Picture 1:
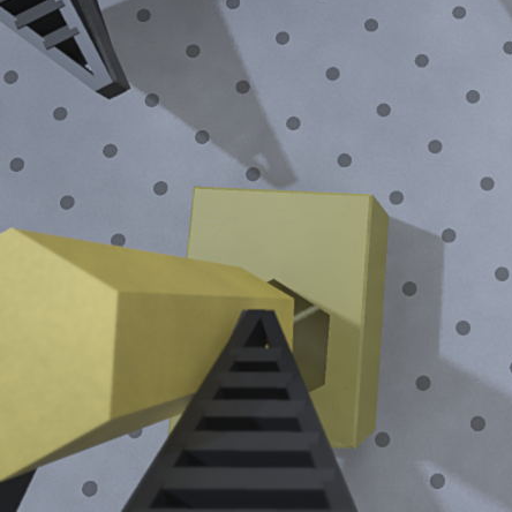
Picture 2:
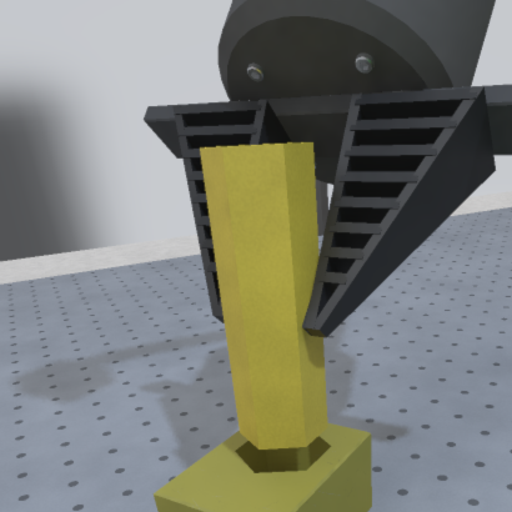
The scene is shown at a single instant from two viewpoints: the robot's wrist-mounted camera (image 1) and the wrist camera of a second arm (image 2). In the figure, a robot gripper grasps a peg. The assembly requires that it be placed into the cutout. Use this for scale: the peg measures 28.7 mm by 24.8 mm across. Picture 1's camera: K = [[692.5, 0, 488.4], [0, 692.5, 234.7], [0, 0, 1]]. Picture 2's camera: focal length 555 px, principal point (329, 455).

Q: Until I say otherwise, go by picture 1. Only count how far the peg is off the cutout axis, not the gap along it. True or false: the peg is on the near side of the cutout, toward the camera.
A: False
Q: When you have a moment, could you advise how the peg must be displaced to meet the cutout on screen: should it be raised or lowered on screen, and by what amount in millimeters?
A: Lowered, 4.2 mm
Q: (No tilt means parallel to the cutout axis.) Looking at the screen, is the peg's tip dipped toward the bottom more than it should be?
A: No
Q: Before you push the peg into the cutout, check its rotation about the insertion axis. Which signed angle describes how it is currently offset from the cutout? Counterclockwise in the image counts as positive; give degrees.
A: +2°
